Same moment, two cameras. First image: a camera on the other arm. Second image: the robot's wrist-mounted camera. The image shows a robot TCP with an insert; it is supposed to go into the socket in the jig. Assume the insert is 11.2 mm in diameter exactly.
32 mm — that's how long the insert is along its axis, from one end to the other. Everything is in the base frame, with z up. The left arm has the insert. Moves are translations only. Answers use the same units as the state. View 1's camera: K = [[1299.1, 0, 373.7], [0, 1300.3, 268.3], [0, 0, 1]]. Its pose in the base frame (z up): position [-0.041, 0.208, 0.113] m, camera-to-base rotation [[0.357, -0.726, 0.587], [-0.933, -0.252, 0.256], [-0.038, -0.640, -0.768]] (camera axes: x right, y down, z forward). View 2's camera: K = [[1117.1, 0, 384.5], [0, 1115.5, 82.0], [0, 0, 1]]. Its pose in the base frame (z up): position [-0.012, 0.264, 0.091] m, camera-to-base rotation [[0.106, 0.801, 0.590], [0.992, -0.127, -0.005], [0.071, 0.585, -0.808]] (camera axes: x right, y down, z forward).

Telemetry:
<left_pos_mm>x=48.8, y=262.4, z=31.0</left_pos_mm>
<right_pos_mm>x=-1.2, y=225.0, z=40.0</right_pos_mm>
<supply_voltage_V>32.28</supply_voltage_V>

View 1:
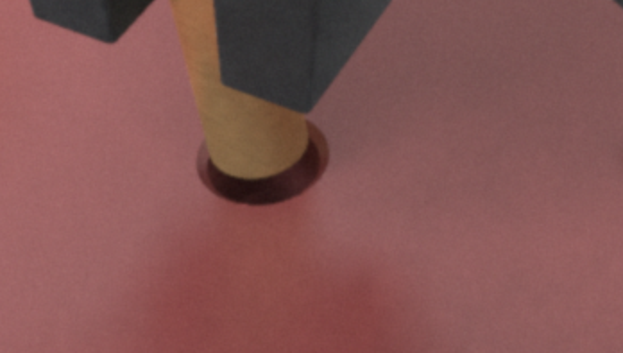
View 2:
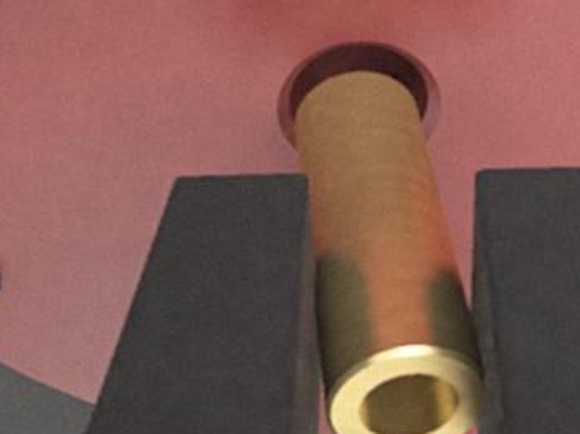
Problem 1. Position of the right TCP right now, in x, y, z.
x=-1.2, y=225.0, z=40.0
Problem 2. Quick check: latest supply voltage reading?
32.28 V
